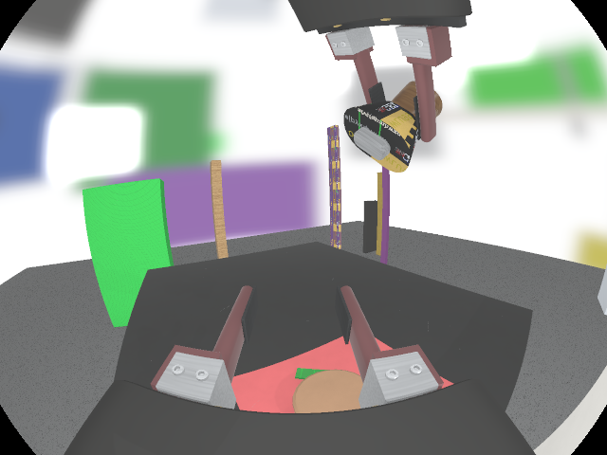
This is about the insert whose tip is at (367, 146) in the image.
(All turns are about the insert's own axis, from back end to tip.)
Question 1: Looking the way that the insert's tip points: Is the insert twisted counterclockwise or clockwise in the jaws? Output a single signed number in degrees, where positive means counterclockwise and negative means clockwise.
19
